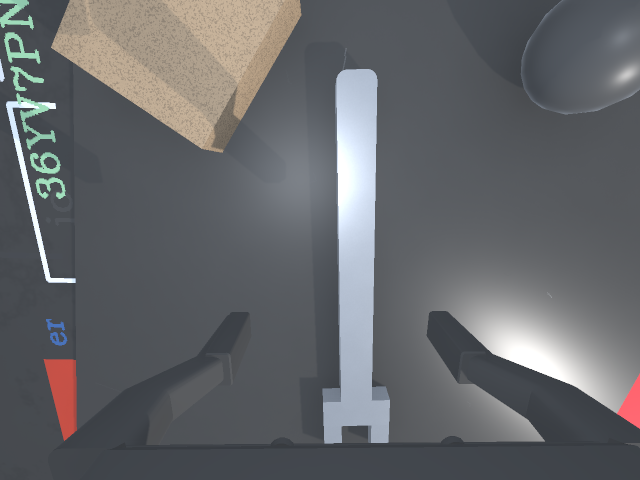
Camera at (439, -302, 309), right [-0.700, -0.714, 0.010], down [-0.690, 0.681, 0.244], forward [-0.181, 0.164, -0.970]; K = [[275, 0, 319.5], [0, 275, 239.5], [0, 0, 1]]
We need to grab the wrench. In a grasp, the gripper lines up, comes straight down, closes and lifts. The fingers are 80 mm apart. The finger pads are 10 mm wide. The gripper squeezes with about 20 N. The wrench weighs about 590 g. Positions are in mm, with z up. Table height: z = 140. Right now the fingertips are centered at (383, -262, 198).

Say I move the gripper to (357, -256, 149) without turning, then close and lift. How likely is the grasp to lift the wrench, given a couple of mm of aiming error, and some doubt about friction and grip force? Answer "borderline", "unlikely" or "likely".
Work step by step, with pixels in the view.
Open fingertips: (292, 315) and (416, 314)
Their height above the table: 9 mm
Way in: clear.
The fingers overlap it by 4 mm from their tips.
Width at the pads: 20 mm
Once gripped, the pads press on it head-on.
Weight: about 590 g
Center of mass: (355, 309), 2 mm horizontally from the middle of where it's gripped
The pads can hold that.
Answer: likely
